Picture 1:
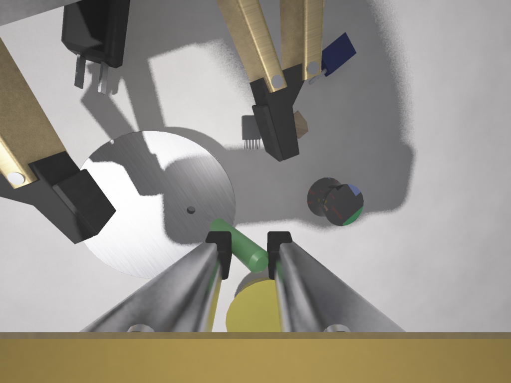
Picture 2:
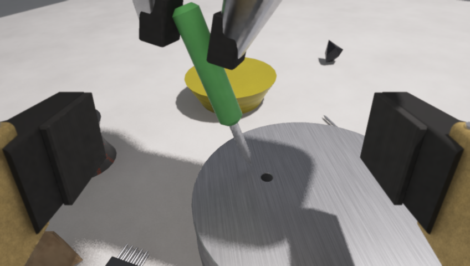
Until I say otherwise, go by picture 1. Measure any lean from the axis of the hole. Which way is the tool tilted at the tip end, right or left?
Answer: Left
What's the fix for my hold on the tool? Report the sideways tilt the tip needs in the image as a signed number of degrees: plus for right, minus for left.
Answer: 21°
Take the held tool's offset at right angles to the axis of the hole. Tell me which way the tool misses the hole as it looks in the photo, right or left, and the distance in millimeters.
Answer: Right, 9.0 millimeters
